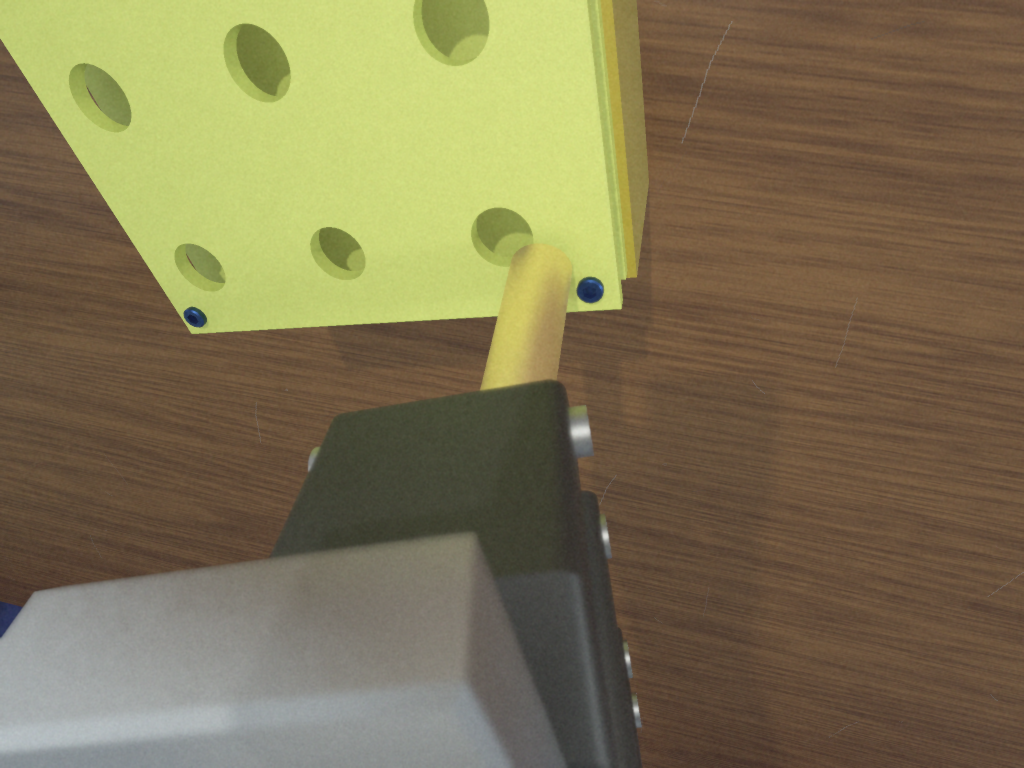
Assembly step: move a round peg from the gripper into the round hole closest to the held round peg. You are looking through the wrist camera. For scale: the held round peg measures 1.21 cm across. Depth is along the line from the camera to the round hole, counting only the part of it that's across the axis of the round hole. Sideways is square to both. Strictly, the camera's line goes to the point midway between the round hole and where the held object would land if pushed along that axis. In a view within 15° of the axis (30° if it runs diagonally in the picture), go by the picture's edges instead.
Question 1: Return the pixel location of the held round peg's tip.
(541, 268)

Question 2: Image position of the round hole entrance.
(501, 238)

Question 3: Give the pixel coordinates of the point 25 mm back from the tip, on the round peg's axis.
(522, 366)

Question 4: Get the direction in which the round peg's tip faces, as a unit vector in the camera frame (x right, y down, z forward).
[0.16, -0.79, 0.60]

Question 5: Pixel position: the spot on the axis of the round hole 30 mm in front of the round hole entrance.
(457, 325)

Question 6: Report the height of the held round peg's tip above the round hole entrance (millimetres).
1.4 mm

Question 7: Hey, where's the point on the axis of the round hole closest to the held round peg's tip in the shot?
(500, 241)

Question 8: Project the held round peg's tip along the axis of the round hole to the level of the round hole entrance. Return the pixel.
(542, 264)

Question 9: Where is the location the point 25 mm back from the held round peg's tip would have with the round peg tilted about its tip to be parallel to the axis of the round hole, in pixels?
(513, 343)

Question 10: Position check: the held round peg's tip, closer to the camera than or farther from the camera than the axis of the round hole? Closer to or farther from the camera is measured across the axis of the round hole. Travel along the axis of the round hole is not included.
Farther

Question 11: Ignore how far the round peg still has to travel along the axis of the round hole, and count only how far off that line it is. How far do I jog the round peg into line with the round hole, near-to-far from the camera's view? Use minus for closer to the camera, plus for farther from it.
-1.6 mm

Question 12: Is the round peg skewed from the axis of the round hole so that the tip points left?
Yes

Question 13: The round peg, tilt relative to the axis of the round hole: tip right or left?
Left

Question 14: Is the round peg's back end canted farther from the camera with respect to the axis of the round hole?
Yes

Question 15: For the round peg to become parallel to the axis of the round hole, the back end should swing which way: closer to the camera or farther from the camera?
Closer
